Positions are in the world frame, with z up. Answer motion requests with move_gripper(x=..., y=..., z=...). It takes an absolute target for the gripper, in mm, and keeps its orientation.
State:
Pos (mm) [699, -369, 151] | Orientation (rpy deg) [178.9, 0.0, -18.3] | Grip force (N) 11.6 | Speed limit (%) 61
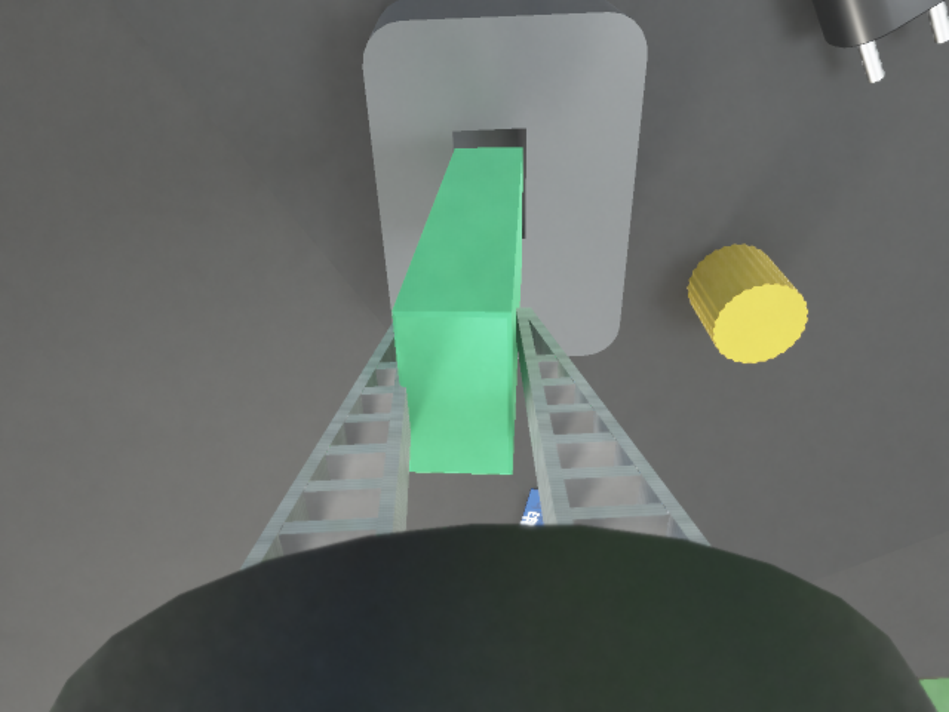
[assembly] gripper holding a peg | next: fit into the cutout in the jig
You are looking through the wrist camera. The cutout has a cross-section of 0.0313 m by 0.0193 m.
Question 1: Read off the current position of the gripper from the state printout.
[699, -369, 151]
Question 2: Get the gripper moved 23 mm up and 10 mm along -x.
move_gripper(x=689, y=-369, z=174)
